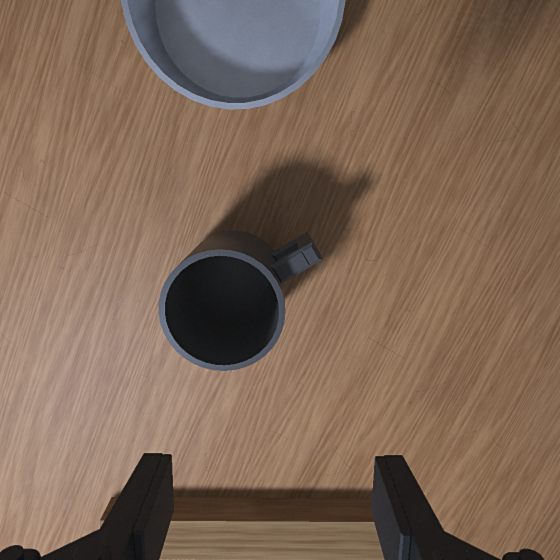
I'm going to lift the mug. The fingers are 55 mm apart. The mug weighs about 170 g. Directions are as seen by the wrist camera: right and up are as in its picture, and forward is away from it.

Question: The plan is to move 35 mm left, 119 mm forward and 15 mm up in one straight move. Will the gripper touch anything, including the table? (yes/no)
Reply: no

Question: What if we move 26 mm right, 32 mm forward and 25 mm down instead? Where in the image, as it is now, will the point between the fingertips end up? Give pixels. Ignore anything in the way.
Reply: (350, 516)

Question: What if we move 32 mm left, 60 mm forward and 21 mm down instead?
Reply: (195, 472)

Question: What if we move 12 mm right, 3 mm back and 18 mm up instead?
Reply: (316, 419)

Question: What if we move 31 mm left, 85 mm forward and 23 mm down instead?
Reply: (207, 453)
